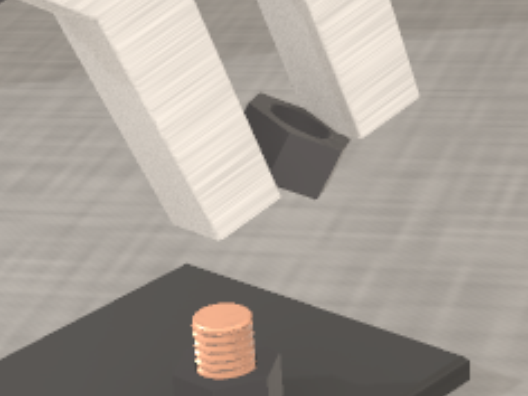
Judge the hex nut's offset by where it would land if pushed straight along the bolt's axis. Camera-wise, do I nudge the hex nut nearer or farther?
nearer
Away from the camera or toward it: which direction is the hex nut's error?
Away from the camera.
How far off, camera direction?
4 mm too far from the camera.
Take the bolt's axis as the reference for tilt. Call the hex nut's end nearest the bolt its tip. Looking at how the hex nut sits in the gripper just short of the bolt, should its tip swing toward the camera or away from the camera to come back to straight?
Its tip should swing 3.7° away from the camera.
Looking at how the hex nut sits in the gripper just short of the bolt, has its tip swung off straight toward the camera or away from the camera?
Its tip has swung 3.7° toward the camera.
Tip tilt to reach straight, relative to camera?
3.7° away from the camera.
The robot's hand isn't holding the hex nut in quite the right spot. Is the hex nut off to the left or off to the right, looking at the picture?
It's off to the right.
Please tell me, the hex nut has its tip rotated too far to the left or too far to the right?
Too far to the left.
